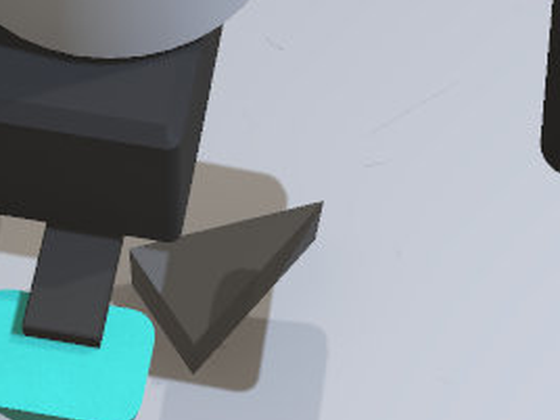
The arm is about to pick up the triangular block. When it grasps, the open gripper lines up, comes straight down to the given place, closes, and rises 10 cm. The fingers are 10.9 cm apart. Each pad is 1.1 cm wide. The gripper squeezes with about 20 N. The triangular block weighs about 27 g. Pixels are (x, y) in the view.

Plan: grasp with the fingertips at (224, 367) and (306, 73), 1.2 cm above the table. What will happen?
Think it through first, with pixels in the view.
Way in: clear.
The fingers overlap it by 1.6 cm from their tips.
Width at the pads: 1.7 cm
Once gripped, the pads press on it about 15° from head-on.
Weight: about 27 g
Center of mass: (215, 281), 1.0 cm horizontally from the middle of where it's gripped
The pads can hold that.
Answer: It's held firmly, and lifts cleanly.
